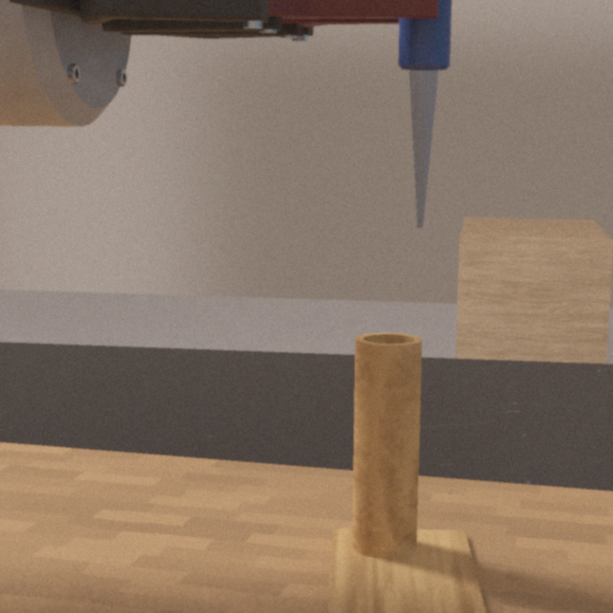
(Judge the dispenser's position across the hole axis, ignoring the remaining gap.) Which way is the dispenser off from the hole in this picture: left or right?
right

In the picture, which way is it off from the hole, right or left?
right
